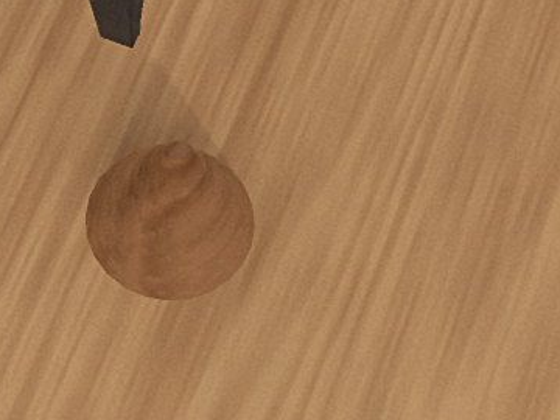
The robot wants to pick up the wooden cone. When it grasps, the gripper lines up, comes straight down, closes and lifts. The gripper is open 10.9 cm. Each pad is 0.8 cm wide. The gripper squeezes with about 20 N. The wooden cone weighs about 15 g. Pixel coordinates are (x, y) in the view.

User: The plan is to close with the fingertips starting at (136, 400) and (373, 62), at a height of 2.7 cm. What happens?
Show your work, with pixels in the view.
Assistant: Way in: clear.
Between the pads: nothing. They close 1.0 cm to the side of it.
Answer: The fingers miss it, and close on air.
